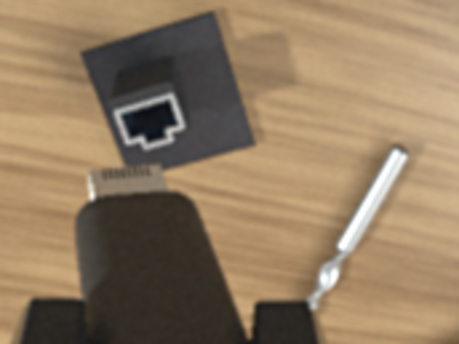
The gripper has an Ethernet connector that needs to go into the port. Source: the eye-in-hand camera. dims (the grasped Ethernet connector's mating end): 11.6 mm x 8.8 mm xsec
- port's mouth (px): (149, 119)
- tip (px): (124, 184)
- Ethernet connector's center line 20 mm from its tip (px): (141, 250)
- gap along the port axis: 42.5 mm
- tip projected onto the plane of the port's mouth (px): (139, 93)
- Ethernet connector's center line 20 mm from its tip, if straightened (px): (114, 249)
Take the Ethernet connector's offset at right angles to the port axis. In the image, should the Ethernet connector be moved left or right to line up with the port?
Right
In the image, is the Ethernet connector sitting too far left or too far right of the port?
Left
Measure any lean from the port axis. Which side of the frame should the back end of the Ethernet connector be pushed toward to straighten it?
Left
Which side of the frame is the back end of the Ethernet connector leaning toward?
Right
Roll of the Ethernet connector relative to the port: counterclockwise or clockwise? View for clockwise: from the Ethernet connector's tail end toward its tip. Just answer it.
clockwise
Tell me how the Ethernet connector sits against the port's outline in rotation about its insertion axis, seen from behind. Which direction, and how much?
Clockwise, 18 degrees
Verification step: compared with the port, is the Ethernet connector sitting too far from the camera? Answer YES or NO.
NO
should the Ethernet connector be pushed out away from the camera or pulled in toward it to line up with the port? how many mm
pushed out away from the camera, 5.8 mm
